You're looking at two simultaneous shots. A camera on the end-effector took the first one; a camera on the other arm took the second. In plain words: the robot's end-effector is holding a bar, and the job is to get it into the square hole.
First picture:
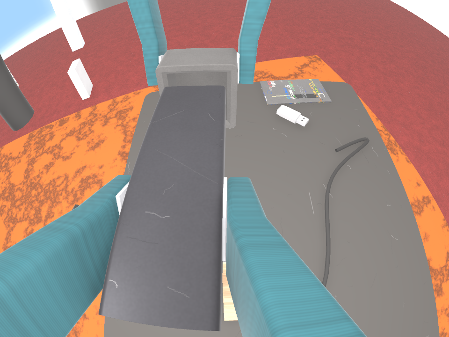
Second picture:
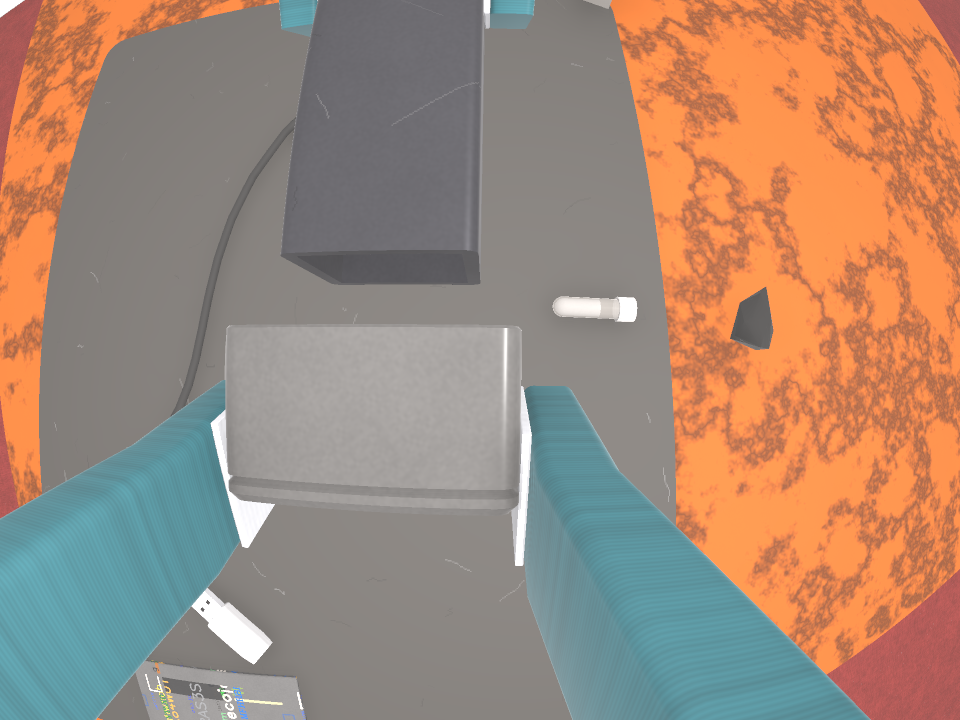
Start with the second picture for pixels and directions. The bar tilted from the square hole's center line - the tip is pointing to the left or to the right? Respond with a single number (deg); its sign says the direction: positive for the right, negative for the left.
0

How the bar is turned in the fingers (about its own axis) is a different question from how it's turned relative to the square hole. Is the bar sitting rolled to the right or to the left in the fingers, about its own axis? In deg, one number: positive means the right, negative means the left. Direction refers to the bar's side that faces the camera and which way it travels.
0

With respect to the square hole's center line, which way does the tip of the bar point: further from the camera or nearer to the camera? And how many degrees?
0 deg

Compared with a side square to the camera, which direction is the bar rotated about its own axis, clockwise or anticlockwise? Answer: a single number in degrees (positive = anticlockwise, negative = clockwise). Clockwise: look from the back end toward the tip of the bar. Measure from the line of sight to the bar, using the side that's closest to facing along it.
-11
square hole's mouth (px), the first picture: x=198, y=99
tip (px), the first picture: x=195, y=111
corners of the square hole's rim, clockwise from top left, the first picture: x=165, y=75, x=227, y=73, x=226, y=121, x=173, y=122
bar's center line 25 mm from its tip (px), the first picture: x=189, y=146
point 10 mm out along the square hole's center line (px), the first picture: x=196, y=110
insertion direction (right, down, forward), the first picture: [0.01, -0.77, 0.64]
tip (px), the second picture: x=391, y=270
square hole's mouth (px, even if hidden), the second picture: x=390, y=334
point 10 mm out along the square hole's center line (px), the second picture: x=391, y=276
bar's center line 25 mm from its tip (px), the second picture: x=399, y=137
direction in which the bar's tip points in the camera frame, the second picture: [-0.02, 1.00, -0.01]
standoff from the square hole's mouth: 11 mm
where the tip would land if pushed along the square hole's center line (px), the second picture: x=389, y=334
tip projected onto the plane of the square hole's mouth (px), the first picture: x=198, y=99
